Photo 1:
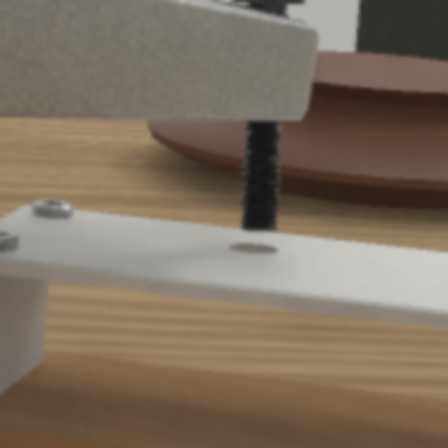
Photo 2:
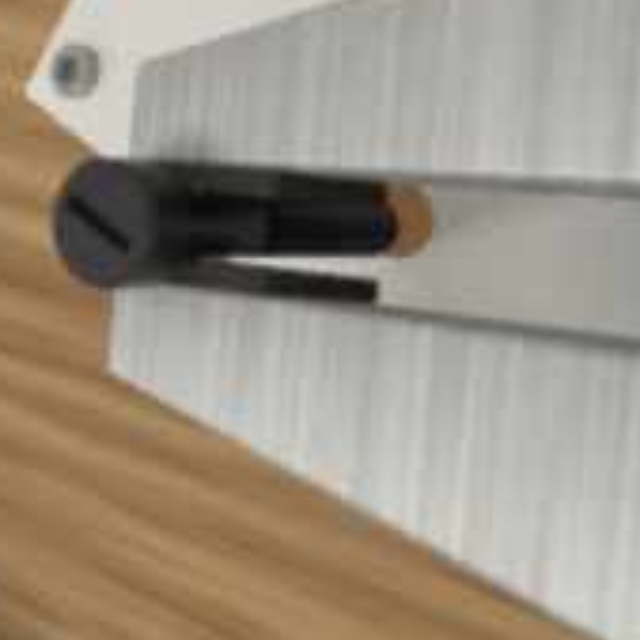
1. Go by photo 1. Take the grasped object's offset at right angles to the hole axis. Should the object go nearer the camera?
Yes
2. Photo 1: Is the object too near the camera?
No
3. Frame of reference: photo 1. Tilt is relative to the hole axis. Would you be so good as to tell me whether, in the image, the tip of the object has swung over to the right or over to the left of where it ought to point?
It has swung 2° over to the right.
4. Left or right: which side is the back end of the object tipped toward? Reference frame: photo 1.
Left
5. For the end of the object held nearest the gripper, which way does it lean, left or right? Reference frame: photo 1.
left
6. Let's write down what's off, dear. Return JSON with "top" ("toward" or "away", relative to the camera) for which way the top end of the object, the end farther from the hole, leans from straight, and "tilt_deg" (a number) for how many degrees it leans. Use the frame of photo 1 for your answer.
{"top": "away", "tilt_deg": 2}
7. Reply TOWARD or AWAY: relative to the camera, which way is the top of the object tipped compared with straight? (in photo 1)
AWAY
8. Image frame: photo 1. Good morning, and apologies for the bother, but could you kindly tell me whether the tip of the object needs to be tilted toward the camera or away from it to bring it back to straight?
Away
